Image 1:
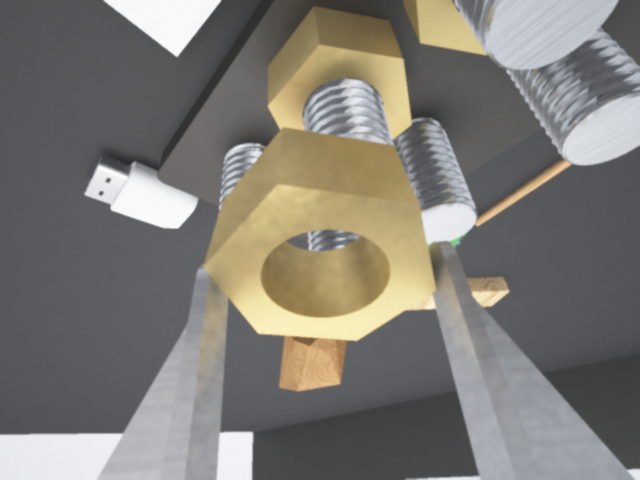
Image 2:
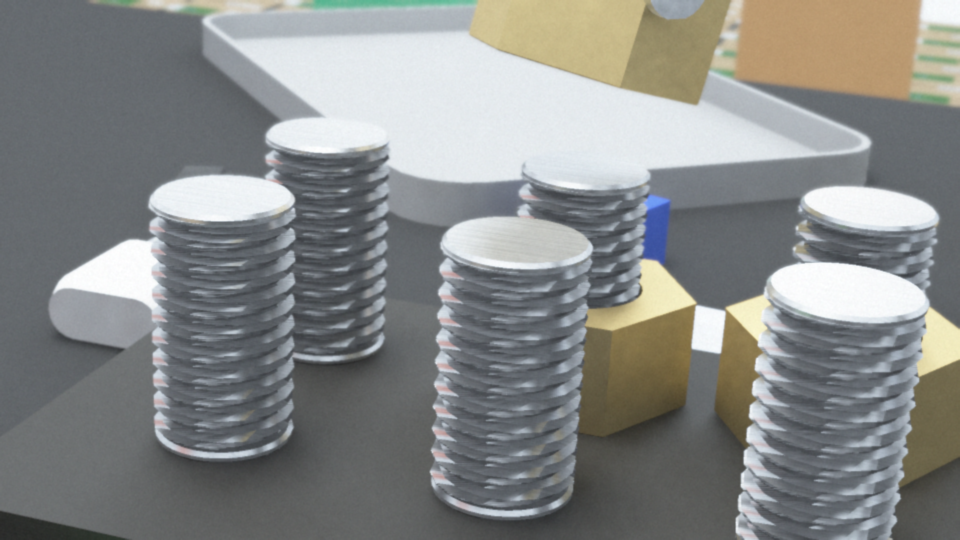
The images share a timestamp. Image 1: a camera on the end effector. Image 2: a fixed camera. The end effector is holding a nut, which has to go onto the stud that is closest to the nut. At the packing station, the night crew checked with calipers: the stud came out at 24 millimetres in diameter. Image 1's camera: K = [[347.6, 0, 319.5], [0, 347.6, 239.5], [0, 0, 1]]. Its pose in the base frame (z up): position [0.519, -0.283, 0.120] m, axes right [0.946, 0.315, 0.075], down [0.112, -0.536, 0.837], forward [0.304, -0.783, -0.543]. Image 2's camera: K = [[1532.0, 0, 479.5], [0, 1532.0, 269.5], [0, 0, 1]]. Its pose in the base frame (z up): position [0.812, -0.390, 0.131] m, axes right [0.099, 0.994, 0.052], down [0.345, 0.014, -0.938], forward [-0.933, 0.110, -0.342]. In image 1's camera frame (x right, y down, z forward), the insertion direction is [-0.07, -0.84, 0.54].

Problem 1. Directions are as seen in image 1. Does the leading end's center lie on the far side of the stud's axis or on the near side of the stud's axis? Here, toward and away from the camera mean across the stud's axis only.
Near side
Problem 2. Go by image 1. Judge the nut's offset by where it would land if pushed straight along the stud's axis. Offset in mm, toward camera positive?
3.8 mm
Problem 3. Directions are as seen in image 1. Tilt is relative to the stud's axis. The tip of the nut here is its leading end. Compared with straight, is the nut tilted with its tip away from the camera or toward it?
It's tilted with its tip away from the camera.
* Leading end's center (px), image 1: (321, 213)
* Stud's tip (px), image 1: (352, 170)
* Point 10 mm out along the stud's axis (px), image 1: (357, 200)
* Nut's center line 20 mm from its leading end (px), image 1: (325, 277)
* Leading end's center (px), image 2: (580, 70)
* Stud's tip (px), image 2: (586, 167)
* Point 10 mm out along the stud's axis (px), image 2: (590, 112)
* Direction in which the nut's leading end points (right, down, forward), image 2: [-0.28, 0.94, 0.19]
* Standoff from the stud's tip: 15.4 mm
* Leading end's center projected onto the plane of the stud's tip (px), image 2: (574, 152)
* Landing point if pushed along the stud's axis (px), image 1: (316, 165)
